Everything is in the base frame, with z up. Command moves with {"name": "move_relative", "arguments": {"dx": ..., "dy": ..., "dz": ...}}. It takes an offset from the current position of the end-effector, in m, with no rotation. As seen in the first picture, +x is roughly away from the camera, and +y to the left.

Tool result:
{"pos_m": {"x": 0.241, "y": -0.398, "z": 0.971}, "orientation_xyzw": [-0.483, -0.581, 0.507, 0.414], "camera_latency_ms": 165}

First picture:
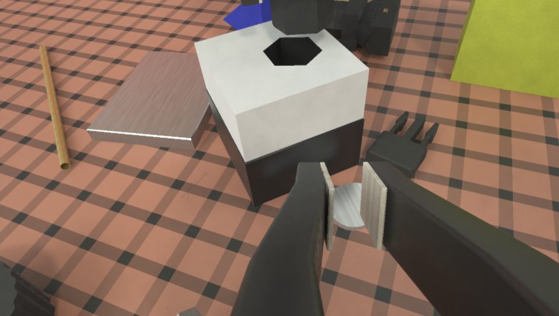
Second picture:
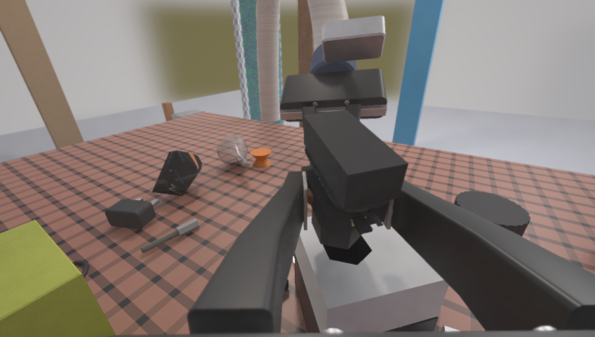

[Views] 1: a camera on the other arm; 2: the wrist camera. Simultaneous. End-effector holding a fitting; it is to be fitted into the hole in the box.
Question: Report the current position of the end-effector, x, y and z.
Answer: {"x": 0.241, "y": -0.398, "z": 0.971}
